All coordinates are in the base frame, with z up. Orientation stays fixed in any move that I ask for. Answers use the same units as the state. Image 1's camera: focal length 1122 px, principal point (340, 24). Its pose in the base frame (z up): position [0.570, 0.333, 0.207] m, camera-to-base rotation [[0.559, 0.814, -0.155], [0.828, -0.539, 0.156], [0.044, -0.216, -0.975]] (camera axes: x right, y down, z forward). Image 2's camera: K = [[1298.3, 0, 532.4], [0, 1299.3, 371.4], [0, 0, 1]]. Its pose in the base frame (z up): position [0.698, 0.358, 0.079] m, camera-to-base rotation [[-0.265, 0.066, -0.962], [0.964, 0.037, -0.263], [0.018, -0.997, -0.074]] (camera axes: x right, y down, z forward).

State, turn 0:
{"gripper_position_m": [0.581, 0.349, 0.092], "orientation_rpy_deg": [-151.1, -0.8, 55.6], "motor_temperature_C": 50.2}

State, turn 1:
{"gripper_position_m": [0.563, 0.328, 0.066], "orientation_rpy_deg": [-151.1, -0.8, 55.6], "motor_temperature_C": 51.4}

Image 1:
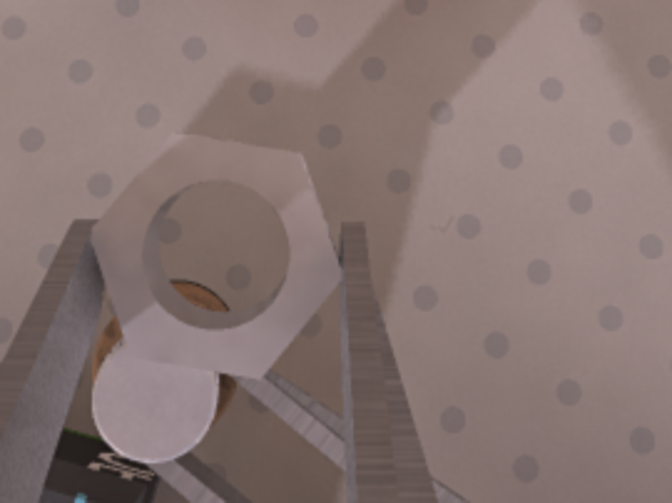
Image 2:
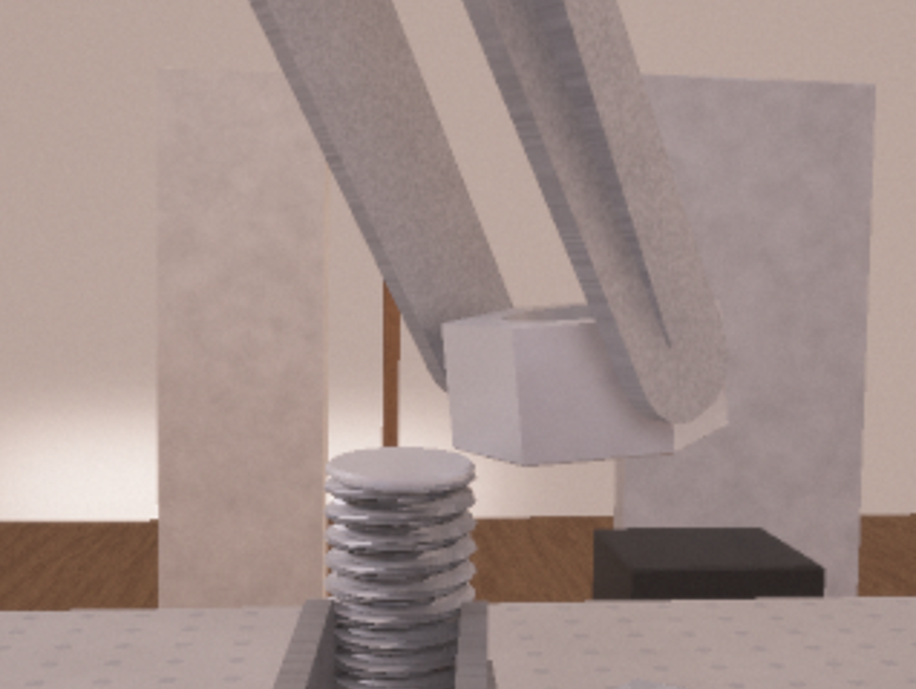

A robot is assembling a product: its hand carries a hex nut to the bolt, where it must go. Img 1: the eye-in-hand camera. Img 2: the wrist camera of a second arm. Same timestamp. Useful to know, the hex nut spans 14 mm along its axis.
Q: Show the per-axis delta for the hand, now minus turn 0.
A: [-0.018, -0.021, -0.026]
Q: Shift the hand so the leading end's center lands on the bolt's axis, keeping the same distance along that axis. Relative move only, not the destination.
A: [0.011, -0.018, 0.000]
